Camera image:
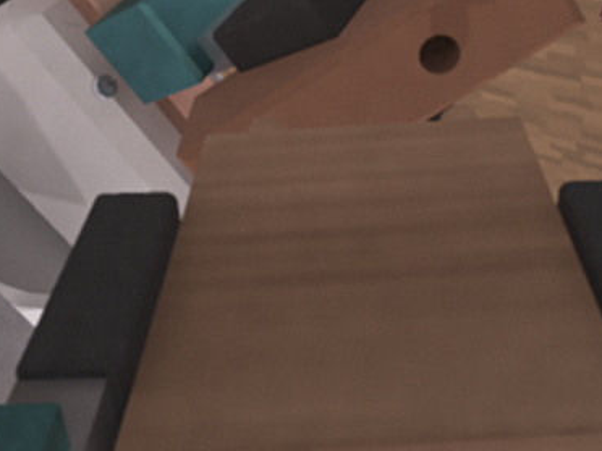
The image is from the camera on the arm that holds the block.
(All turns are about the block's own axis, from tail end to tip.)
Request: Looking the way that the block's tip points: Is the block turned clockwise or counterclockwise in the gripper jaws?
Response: counterclockwise
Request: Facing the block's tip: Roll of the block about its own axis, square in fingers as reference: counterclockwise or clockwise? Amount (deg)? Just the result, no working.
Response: clockwise, 2.4°
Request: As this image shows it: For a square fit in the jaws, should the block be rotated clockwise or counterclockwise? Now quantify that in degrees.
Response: clockwise, 2.4°
